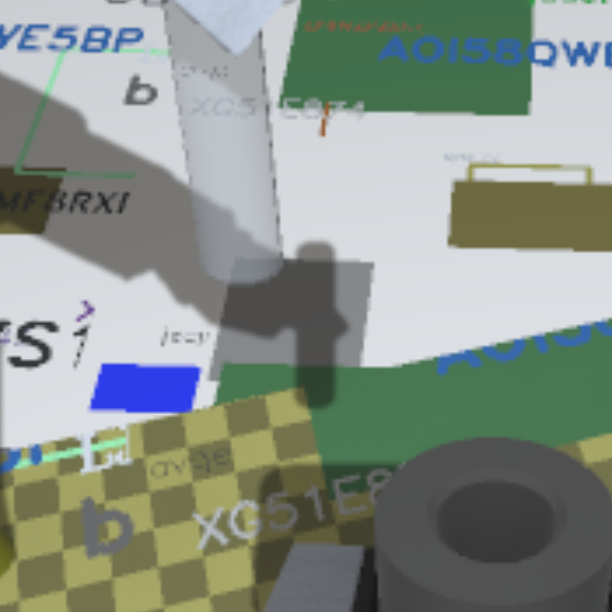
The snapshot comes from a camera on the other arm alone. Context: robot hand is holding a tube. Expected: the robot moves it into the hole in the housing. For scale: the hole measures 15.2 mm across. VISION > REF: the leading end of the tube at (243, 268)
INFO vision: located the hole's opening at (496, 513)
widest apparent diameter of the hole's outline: 121 px
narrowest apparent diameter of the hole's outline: 82 px
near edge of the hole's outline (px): (506, 556)
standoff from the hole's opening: 2.6 mm
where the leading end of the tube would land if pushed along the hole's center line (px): (245, 282)
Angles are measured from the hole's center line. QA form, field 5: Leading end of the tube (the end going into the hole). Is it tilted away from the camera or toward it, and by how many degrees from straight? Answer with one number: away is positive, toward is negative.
-2°
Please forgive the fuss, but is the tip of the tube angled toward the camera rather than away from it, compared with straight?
Yes
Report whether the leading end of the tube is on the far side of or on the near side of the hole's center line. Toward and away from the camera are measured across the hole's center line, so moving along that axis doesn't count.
far side
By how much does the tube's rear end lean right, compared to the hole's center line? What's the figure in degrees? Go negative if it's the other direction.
1
